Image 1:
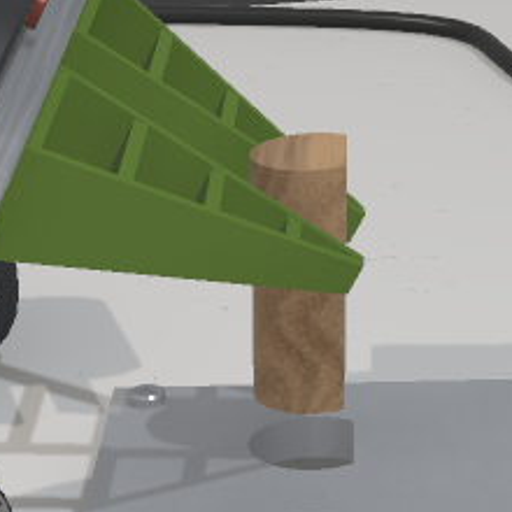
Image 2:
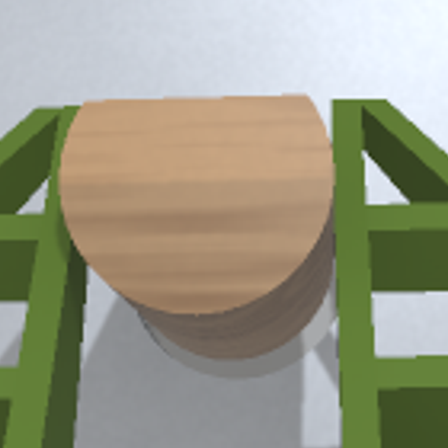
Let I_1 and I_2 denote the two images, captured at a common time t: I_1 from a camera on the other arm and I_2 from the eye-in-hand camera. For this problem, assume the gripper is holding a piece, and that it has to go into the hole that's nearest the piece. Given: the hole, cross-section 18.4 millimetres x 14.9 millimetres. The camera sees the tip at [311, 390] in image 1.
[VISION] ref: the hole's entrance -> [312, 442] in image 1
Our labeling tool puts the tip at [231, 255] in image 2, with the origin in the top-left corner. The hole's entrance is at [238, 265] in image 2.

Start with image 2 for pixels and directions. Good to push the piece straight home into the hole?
Yes. It's lined up and straight, so slide it straight in.
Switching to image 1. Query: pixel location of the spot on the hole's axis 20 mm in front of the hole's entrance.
[312, 308]
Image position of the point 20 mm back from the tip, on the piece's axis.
[311, 253]
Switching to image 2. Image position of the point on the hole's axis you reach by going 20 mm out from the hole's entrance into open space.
[222, 228]
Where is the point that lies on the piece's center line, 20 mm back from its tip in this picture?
[213, 213]
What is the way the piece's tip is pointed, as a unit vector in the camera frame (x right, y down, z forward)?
[0.02, 0.31, 0.95]
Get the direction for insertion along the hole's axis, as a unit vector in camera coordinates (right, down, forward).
[0.02, 0.31, 0.95]
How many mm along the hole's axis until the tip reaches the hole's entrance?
7.8 mm
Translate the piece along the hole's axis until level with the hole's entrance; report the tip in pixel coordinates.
[237, 268]
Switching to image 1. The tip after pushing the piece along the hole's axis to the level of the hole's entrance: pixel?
[311, 442]
